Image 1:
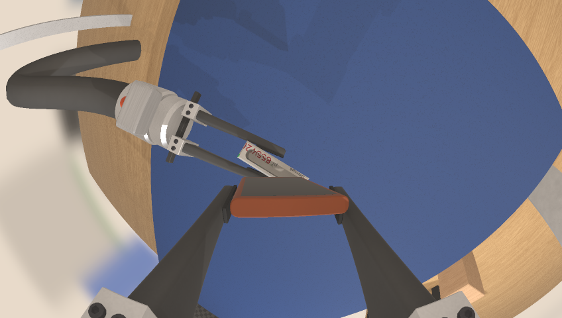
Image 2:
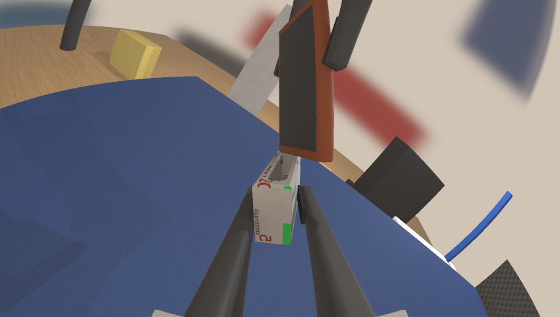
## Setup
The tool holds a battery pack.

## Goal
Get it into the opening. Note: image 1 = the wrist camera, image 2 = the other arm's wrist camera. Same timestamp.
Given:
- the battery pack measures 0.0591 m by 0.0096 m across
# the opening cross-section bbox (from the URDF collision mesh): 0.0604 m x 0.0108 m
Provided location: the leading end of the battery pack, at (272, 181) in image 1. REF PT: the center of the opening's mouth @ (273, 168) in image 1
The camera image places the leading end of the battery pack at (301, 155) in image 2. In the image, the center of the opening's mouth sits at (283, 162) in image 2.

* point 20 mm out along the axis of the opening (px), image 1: (273, 169)
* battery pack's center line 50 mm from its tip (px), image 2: (301, 77)
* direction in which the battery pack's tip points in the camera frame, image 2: [0.00, 0.99, 0.14]
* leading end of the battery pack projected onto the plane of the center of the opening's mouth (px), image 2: (301, 161)
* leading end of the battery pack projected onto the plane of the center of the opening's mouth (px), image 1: (272, 181)
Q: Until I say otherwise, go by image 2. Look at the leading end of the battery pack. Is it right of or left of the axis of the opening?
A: right
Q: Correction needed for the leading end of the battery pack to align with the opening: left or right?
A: left
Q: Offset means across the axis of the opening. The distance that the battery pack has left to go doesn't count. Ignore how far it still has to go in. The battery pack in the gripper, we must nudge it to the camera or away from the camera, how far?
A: To the camera, 4.8 mm.
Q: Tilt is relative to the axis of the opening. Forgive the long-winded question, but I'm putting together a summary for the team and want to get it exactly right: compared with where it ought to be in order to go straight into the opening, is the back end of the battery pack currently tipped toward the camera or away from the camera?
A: Away
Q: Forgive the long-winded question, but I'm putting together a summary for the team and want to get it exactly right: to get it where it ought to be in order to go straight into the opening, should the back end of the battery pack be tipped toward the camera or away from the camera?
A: Toward
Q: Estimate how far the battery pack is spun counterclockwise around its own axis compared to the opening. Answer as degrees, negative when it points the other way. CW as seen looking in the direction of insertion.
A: 31
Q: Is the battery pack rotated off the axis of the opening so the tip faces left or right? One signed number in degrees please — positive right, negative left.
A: 1
